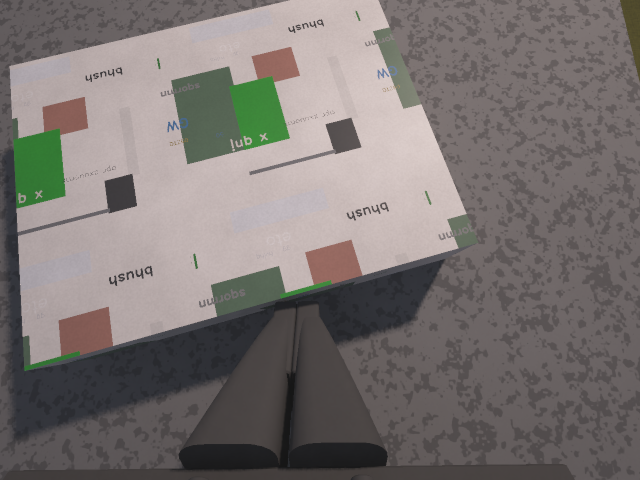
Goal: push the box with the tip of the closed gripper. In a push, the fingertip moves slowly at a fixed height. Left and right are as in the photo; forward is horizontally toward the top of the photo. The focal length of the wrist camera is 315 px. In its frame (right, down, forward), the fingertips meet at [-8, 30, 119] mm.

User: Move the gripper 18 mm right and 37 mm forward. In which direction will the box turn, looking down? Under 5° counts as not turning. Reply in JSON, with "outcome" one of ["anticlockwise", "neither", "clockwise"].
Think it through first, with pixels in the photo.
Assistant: The push goes from [298, 320] to [343, 226].
In the photo, it goes mostly up.
The center of mass is at [234, 165].
The push's line passes right of the center of mass.
Pushing up, right of the center of mass, turns it counterclockwise.
Answer: {"outcome": "anticlockwise"}

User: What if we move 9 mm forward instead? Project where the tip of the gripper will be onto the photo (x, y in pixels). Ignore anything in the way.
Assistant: [297, 295]
